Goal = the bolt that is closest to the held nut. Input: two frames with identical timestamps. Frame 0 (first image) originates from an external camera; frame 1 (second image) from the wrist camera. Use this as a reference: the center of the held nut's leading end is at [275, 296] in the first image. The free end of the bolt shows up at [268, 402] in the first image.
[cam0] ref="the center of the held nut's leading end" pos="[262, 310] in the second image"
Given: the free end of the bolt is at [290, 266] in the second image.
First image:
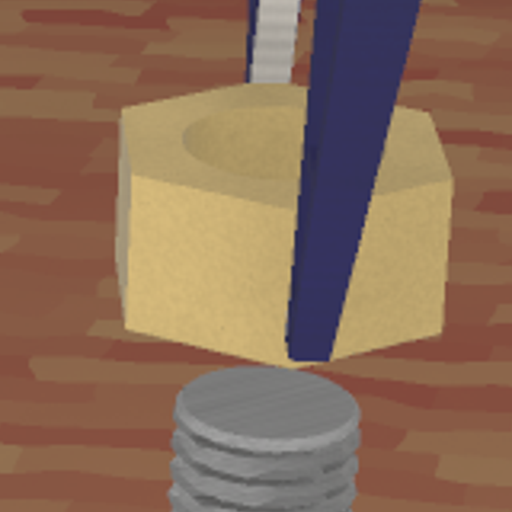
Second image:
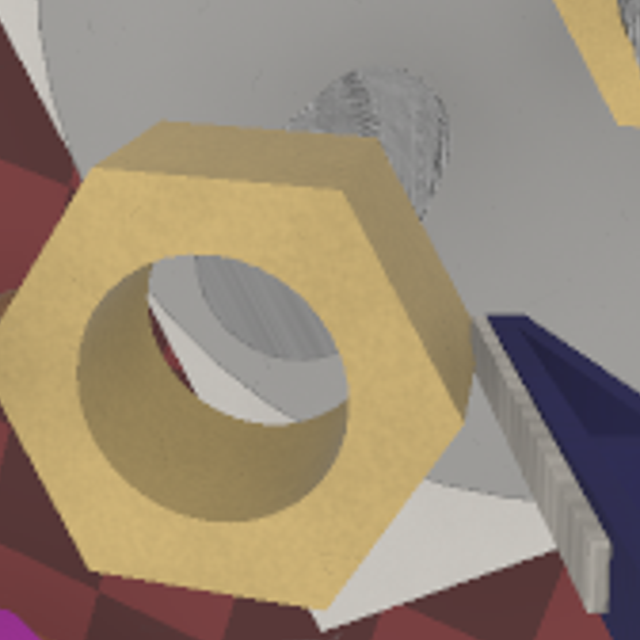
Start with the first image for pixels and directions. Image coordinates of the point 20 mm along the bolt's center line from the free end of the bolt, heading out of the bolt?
[277, 255]
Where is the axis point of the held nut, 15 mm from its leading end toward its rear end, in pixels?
[281, 184]
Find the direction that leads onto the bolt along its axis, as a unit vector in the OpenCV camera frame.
[-0.02, 0.93, 0.38]
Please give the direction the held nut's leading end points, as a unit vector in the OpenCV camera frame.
[-0.02, 0.93, 0.38]
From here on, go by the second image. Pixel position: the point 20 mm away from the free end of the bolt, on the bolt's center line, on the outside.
[248, 328]
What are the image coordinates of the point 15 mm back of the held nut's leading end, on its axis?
[225, 366]
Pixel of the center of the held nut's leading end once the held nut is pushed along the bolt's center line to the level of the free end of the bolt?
[291, 266]
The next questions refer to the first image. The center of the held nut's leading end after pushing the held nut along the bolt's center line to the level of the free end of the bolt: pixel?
[268, 402]
